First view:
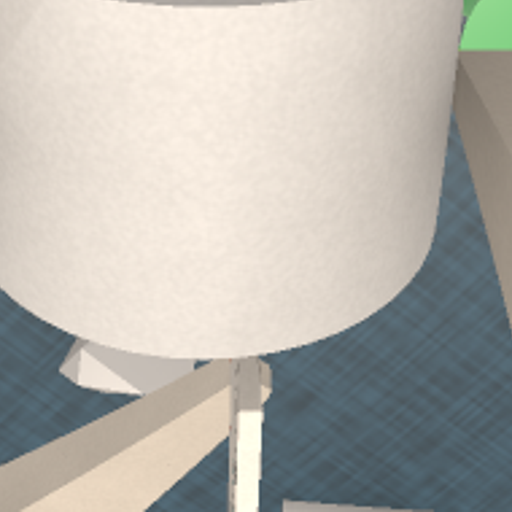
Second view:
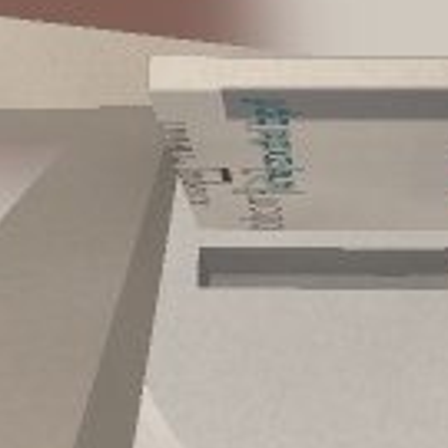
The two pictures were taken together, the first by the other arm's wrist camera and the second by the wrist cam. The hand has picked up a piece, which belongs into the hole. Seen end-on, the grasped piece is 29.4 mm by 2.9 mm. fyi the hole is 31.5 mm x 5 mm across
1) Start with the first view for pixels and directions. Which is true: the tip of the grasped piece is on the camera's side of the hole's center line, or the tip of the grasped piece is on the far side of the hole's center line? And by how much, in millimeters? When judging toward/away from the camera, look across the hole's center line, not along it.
1 mm to the far side
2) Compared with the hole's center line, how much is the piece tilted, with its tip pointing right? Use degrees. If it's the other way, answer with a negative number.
-1
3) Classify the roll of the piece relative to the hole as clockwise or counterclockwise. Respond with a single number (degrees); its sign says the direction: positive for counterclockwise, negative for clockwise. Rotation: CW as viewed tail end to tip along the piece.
0
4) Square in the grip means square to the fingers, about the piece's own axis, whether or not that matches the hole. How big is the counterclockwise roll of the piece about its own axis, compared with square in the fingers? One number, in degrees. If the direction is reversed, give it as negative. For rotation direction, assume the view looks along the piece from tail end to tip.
0
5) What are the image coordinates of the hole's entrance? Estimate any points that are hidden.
(232, 225)
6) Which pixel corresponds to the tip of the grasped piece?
(246, 331)
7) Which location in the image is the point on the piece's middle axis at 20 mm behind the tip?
(243, 435)
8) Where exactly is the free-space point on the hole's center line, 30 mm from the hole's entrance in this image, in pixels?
(224, 397)
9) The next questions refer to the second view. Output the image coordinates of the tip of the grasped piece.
(337, 218)
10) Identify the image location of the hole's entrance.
(332, 268)
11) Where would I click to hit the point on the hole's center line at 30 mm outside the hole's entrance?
(334, 217)
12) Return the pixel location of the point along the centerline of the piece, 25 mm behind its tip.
(337, 158)
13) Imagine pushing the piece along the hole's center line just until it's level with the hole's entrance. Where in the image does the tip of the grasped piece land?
(335, 248)
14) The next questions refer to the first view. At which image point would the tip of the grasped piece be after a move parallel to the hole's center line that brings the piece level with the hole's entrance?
(252, 223)
